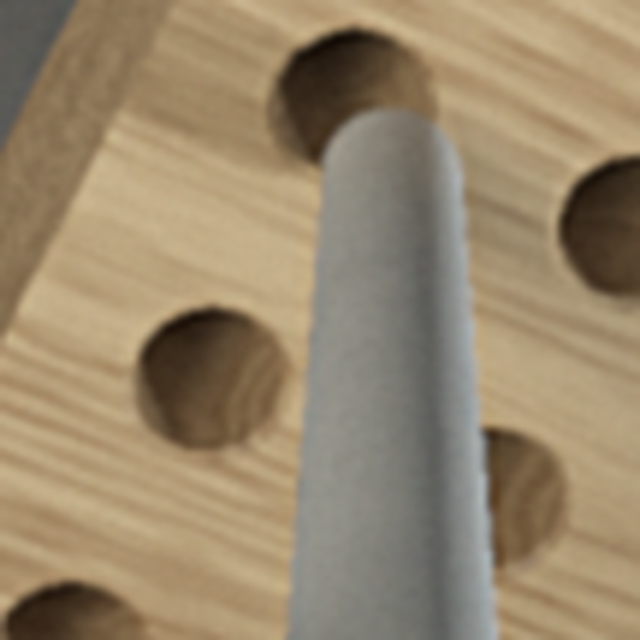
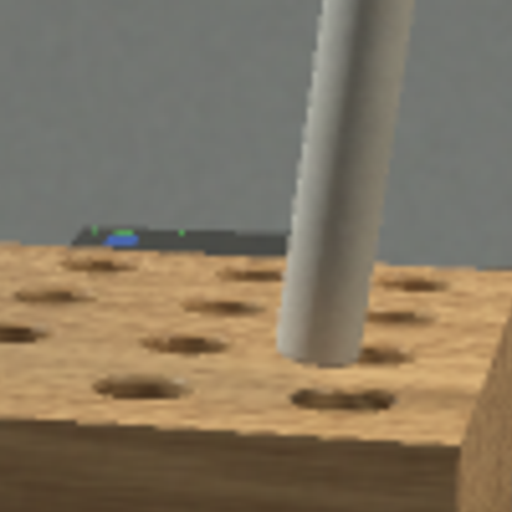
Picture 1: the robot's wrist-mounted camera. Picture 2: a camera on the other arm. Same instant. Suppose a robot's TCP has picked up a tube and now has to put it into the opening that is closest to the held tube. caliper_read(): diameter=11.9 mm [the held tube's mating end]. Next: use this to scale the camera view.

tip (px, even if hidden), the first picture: (391, 173)
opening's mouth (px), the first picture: (352, 106)
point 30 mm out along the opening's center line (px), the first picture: (382, 282)
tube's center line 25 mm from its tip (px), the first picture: (391, 296)
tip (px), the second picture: (316, 355)
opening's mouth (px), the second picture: (344, 399)
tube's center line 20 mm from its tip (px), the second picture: (337, 217)
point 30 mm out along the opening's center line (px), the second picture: (349, 185)
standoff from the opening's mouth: 6 mm
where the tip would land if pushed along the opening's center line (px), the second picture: (316, 394)
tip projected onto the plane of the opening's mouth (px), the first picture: (385, 144)
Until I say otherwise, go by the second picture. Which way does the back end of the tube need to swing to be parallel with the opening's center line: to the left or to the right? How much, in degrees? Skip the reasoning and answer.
7° left
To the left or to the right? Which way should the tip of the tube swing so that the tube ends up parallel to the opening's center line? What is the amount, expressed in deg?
7° right
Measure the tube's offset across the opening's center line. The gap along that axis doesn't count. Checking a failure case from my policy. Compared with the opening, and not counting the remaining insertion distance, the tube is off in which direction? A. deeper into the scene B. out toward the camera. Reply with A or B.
A
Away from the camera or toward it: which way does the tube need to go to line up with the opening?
toward
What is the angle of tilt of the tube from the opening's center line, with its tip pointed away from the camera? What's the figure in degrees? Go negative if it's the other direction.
+4
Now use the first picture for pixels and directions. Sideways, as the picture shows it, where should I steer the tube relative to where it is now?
Further left
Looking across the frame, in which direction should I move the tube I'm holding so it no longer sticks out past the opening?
To the left.
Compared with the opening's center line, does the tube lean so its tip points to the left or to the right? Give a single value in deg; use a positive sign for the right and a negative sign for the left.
+4
